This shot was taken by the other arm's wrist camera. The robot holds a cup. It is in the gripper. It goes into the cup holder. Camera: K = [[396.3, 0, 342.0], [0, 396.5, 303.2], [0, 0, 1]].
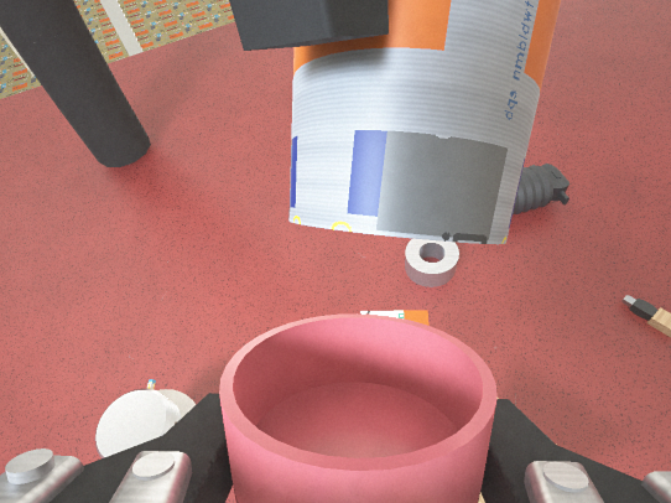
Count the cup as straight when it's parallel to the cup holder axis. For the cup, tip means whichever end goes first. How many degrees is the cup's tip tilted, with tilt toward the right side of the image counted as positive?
-5°
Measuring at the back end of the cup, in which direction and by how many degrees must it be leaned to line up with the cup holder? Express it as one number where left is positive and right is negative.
+5°
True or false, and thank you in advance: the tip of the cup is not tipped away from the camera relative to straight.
True
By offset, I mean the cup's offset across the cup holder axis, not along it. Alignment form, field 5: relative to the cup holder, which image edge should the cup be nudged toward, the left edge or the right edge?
Left edge
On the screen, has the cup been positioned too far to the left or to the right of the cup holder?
It has been positioned too far to the right.
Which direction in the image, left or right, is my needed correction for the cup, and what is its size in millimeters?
Left, 4 mm
